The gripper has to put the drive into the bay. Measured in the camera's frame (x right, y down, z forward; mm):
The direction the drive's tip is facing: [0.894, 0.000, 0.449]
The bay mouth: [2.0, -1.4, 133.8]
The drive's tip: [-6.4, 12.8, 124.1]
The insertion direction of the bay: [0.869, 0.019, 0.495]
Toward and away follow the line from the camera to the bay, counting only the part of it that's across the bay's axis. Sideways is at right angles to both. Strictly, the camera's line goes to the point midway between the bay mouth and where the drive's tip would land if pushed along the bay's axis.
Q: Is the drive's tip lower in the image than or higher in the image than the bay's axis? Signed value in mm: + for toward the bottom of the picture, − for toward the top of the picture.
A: 14.6
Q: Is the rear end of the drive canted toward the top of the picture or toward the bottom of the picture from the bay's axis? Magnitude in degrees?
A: 1° down
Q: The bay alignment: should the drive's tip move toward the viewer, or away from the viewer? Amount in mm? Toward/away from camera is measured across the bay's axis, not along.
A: 3.7 mm away
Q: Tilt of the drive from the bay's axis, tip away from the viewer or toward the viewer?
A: Toward
